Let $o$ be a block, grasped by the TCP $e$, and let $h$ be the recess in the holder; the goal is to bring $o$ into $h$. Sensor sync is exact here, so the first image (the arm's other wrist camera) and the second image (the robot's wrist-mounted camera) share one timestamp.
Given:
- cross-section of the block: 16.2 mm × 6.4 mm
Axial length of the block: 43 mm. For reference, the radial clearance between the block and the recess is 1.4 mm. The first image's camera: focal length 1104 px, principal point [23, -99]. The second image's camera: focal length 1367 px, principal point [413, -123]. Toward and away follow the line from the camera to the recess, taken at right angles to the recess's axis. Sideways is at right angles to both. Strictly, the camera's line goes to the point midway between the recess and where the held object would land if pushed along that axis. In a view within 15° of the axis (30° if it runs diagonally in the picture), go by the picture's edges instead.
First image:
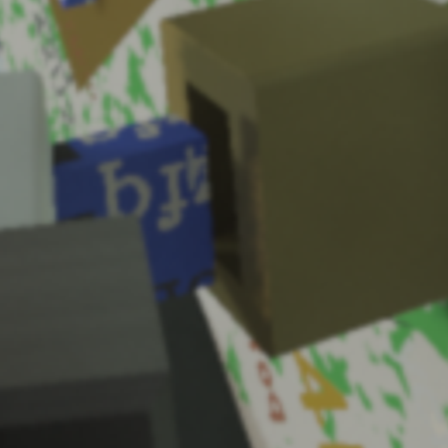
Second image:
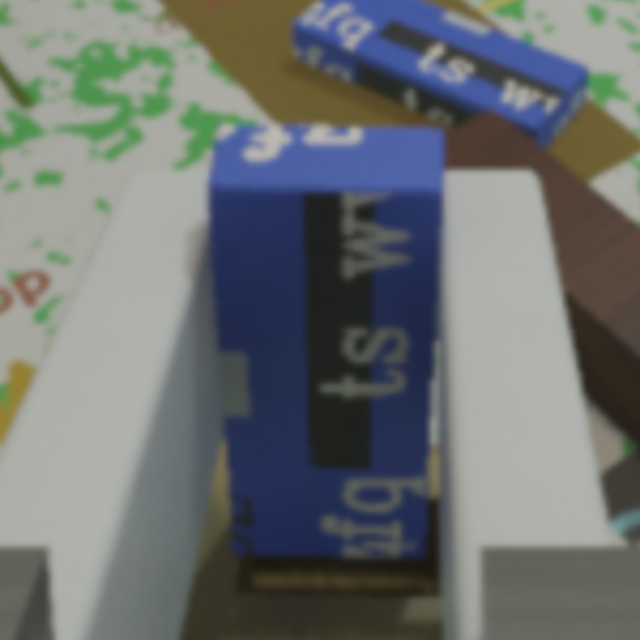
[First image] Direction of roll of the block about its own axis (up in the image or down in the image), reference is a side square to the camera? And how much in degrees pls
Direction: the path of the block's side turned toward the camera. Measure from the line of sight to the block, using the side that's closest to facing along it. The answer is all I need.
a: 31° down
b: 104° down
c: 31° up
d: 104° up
a
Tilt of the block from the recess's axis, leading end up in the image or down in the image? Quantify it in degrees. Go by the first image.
1° down
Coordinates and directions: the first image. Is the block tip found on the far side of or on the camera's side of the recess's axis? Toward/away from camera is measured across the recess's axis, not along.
Far side
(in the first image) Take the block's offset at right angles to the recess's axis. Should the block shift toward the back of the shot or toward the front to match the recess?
Toward the front
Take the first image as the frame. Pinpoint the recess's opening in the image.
[213, 181]
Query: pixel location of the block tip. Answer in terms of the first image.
[196, 197]
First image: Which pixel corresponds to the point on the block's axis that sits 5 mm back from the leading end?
[152, 209]
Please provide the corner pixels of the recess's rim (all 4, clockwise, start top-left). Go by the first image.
[184, 78], [228, 113], [242, 287], [199, 242]
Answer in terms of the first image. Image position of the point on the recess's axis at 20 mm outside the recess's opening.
[27, 235]
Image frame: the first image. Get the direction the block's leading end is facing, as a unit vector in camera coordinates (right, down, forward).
[0.94, -0.16, 0.30]
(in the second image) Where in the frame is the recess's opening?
[351, 543]
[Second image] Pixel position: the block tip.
[330, 522]
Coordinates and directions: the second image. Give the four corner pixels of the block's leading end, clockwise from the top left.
[241, 486], [423, 490], [424, 559], [233, 555]
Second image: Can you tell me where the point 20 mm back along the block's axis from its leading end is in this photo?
[329, 373]
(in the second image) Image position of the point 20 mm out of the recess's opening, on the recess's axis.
[344, 392]
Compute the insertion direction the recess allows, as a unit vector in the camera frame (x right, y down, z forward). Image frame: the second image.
[0.00, 0.85, 0.52]
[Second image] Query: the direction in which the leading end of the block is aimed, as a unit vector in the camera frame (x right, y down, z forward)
[-0.03, 0.84, 0.54]
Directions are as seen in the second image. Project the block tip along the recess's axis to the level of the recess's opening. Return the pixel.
[331, 533]
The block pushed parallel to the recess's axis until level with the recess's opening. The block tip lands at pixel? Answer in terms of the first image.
[210, 193]
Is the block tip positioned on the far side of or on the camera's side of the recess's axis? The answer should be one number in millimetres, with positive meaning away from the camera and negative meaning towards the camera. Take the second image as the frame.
1.2
